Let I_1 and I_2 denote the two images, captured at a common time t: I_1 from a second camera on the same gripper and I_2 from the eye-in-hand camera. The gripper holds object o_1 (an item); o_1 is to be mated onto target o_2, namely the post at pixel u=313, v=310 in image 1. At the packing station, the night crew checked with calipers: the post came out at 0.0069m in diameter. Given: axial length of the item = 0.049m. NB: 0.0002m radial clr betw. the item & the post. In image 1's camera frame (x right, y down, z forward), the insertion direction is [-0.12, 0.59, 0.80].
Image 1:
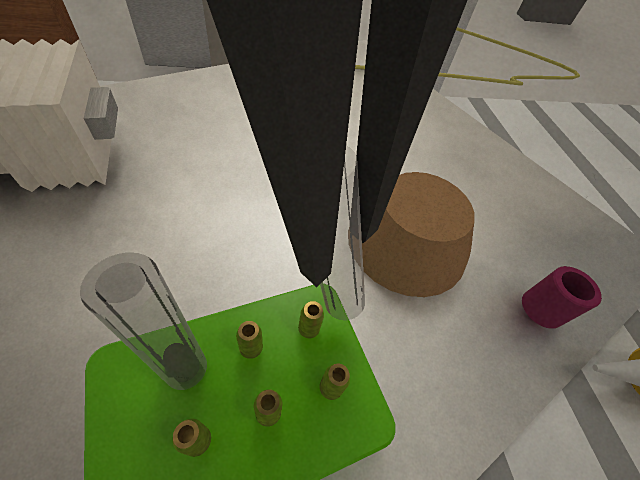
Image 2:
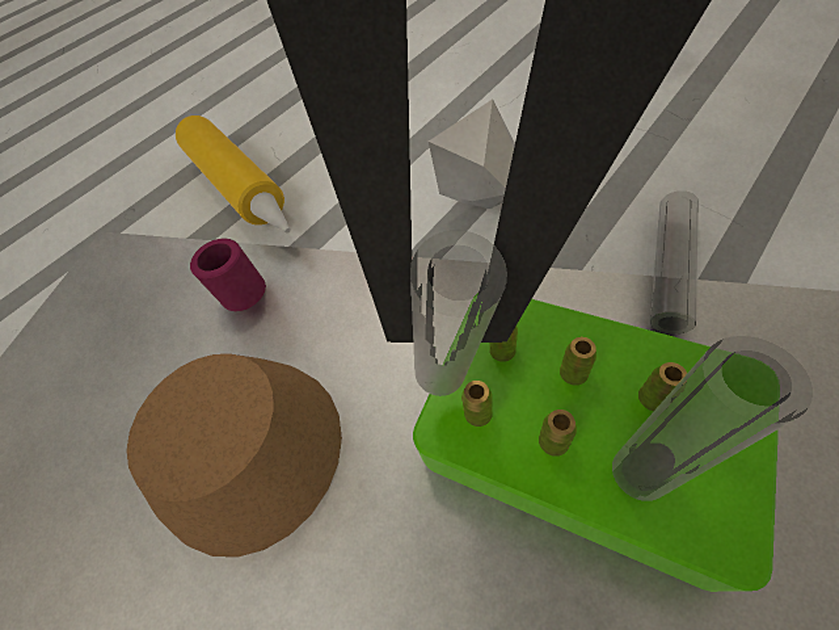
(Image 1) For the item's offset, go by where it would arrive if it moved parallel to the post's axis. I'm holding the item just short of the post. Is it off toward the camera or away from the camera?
It's off away from the camera.

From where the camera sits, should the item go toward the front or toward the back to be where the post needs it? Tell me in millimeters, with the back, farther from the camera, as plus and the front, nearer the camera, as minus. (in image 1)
-4.7 mm

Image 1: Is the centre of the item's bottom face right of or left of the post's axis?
Right

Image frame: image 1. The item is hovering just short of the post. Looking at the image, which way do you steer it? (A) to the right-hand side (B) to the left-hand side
B

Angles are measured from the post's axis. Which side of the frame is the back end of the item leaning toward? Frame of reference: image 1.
Left

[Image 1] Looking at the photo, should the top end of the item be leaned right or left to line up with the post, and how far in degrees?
Right, 14°
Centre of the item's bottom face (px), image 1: (345, 302)
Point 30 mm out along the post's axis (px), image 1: (327, 248)
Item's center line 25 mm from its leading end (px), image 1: (336, 248)
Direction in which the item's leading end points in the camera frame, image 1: [0.13, 0.63, 0.77]
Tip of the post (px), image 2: (476, 391)
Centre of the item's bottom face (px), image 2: (439, 370)
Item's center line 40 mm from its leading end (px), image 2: (453, 301)
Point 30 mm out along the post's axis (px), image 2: (470, 318)
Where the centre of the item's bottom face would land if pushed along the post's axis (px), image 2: (440, 373)
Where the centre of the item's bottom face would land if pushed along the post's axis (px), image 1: (344, 304)
